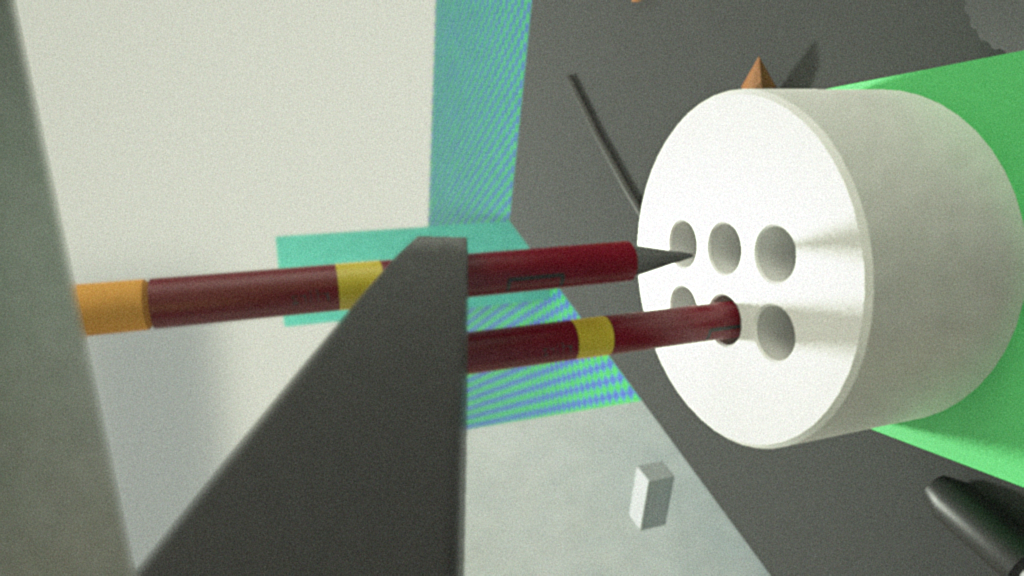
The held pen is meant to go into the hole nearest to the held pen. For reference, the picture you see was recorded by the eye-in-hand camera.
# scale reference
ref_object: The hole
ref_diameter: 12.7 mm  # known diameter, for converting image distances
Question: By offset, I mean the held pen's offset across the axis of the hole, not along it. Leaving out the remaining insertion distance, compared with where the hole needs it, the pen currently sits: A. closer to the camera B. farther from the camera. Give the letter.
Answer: A
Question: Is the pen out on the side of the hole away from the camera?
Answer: No
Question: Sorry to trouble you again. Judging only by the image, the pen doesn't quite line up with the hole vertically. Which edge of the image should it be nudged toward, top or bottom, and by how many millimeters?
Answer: Top, 0.9 mm
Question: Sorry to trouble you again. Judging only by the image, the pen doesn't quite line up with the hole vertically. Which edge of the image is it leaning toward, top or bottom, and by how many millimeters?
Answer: Bottom, 0.9 mm
